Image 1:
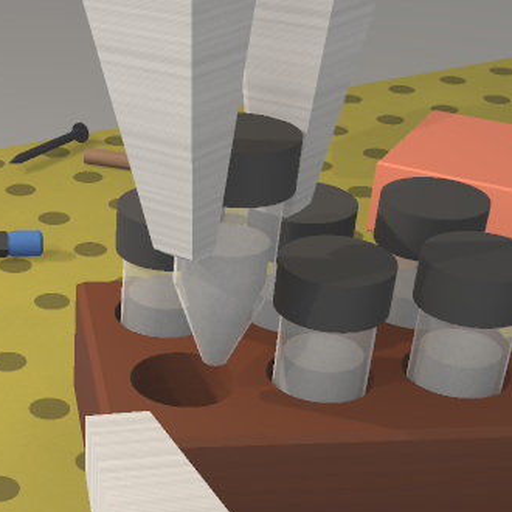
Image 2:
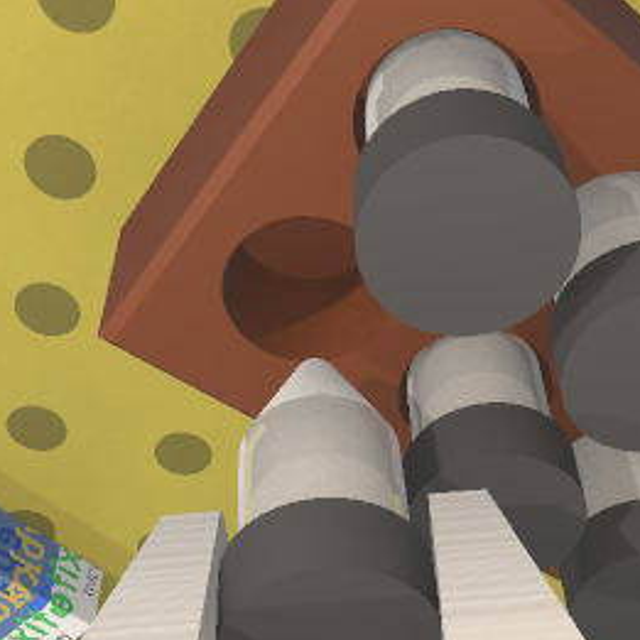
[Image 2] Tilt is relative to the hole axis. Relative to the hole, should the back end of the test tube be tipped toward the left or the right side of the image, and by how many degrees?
Toward the left side, 2 degrees
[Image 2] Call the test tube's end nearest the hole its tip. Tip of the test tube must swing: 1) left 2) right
2
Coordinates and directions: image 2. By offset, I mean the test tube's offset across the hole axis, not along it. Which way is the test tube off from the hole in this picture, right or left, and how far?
Right, 0.9 mm
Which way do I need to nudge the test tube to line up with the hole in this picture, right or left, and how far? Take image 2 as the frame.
Left, 0.9 mm
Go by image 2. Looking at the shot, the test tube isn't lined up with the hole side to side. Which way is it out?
Right
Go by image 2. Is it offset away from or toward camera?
Away
